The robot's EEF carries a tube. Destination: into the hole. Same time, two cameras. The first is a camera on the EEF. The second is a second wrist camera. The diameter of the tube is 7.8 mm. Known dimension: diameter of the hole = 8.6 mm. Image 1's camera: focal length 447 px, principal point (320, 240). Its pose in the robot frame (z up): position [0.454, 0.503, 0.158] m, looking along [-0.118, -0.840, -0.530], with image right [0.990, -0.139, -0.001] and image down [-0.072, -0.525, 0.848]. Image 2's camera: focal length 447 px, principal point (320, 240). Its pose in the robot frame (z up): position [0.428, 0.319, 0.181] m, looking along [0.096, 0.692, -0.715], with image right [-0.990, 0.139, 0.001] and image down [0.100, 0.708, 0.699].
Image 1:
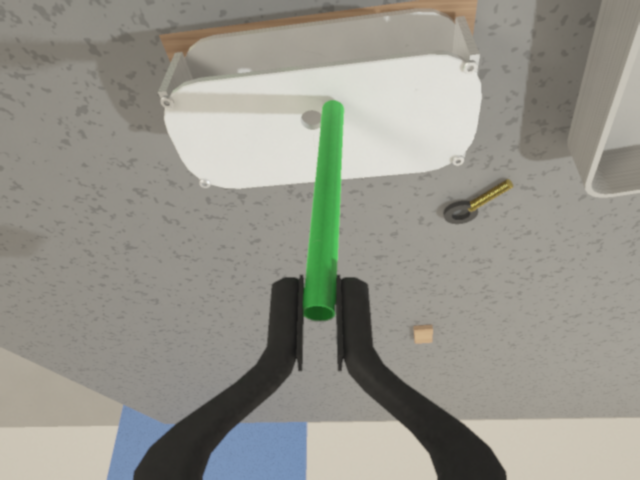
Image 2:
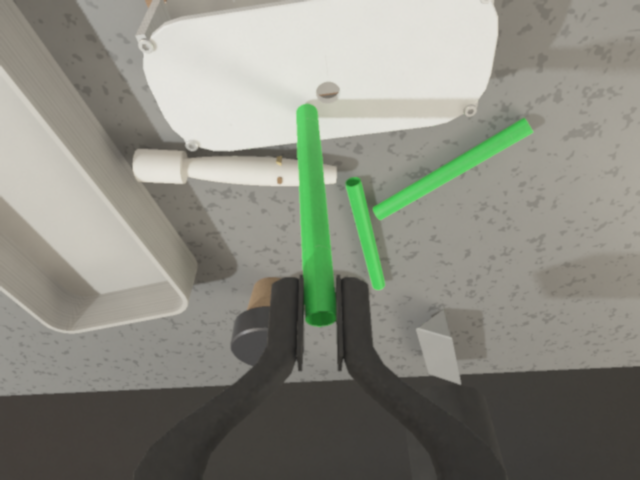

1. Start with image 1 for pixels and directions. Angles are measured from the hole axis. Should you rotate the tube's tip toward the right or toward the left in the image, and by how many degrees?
Toward the left, 2.4°
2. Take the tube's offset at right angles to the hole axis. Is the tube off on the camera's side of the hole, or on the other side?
the camera's side
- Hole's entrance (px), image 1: (312, 120)
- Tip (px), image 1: (333, 109)
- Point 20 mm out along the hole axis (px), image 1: (310, 156)
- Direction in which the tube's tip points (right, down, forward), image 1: [0.06, -0.77, 0.63]
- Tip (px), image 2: (306, 113)
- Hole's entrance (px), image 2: (328, 92)
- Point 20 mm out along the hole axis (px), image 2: (330, 129)
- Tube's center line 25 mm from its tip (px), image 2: (310, 161)
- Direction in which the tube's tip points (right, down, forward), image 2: [-0.06, -0.78, 0.62]
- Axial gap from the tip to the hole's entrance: 2.6 mm
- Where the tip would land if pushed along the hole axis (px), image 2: (306, 108)
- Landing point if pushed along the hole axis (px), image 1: (333, 105)
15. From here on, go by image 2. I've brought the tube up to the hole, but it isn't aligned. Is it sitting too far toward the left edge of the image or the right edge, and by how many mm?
The left edge, 7.6 mm
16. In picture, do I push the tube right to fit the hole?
Yes
